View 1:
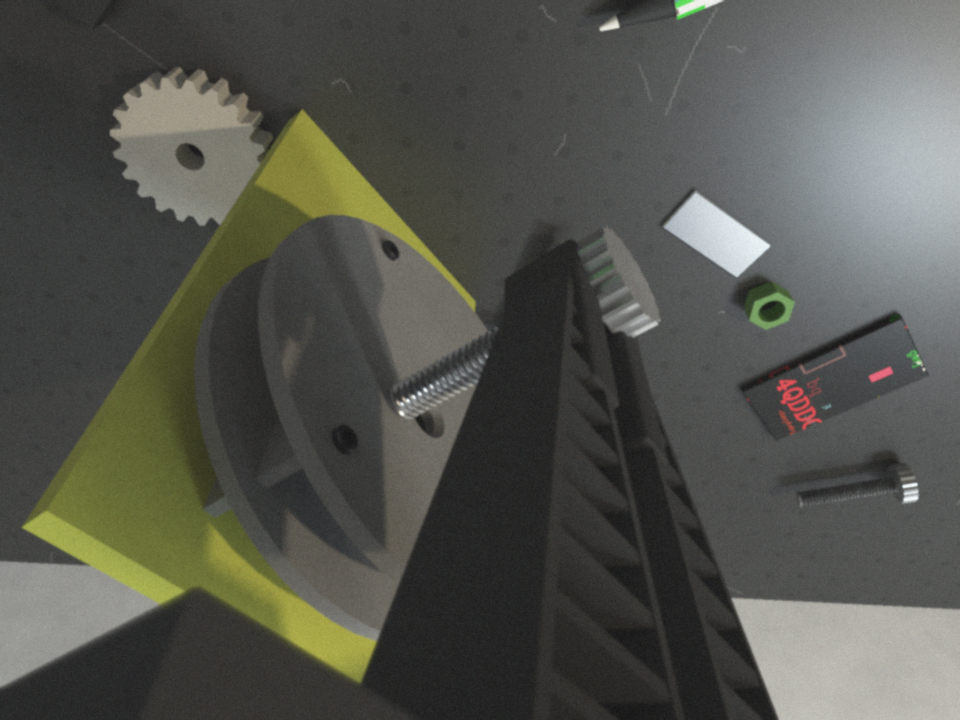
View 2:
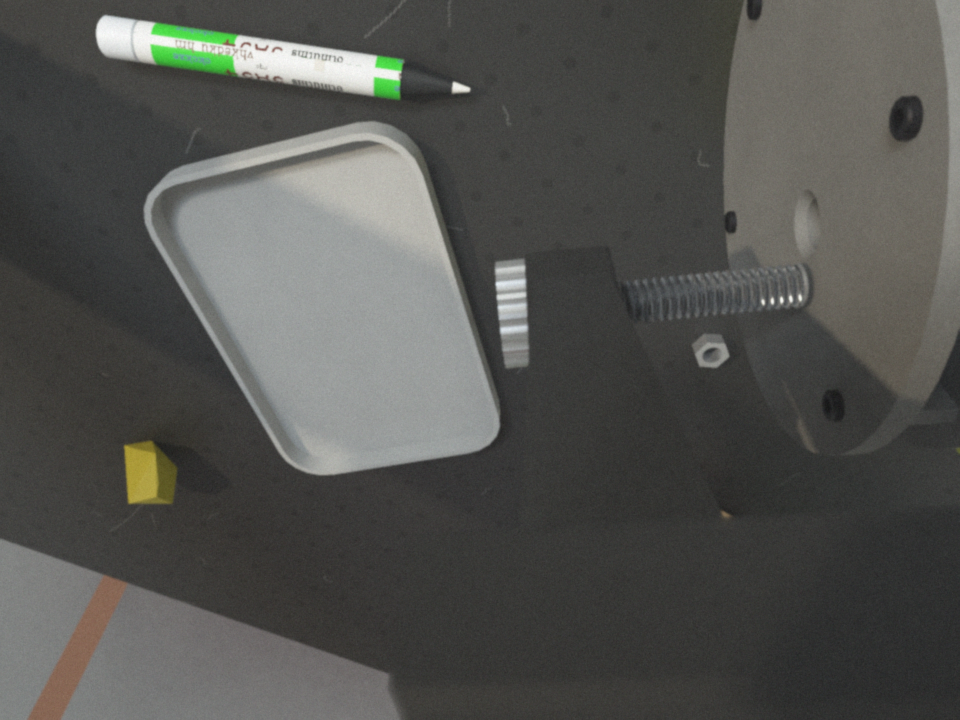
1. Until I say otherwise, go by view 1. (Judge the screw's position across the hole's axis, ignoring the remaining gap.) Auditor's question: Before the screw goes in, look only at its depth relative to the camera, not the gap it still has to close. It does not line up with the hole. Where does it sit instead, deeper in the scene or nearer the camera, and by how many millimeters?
Nearer the camera, 9.2 mm

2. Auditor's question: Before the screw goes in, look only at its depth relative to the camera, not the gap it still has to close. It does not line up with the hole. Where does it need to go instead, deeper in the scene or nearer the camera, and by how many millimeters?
Deeper in the scene, 9.2 mm

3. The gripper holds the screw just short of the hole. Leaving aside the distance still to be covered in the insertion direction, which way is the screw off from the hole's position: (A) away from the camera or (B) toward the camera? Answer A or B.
B

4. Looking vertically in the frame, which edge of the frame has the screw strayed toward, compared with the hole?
The top edge

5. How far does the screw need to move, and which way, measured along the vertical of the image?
4.5 mm toward the bottom

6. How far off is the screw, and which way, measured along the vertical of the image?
4.5 mm toward the top
